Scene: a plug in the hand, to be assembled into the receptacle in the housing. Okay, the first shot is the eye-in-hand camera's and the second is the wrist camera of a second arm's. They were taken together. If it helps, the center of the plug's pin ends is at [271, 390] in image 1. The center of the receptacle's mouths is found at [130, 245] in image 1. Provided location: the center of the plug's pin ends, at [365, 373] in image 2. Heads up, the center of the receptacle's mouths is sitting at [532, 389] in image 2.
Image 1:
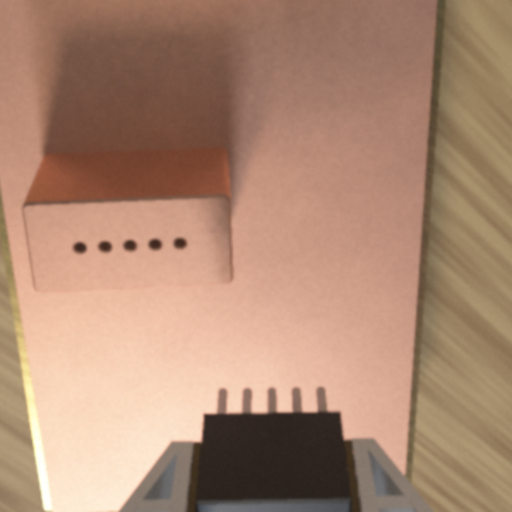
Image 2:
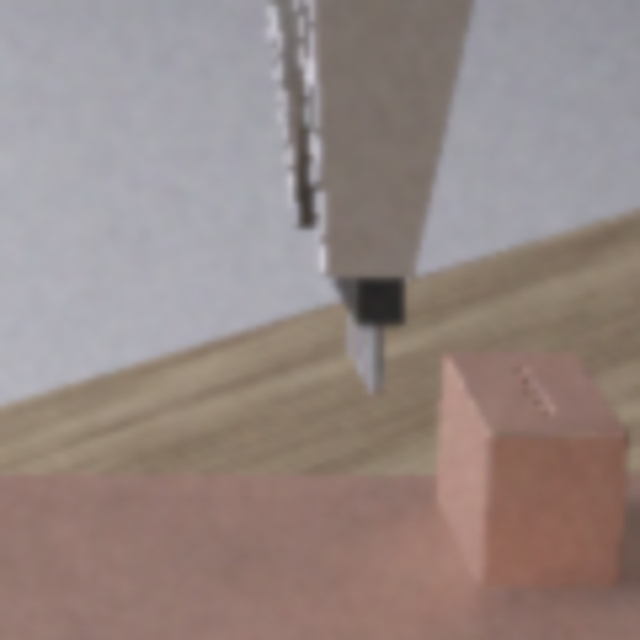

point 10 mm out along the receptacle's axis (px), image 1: [124, 284]
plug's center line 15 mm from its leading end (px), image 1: [273, 468]
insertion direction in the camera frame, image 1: [-0.06, -0.42, 0.91]
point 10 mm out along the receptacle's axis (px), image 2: [538, 298]
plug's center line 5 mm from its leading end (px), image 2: [366, 323]
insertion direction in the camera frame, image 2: [0.00, 0.95, 0.31]
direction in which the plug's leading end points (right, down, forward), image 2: [0.01, 0.97, 0.26]
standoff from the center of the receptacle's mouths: 7.7 mm
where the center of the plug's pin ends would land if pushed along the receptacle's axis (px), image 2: [362, 448]
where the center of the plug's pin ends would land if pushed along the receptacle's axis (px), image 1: [268, 357]

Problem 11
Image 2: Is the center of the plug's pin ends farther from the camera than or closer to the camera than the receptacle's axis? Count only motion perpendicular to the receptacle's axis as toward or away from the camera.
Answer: closer

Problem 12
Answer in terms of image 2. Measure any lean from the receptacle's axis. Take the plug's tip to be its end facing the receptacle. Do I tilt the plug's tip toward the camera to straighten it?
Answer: No.
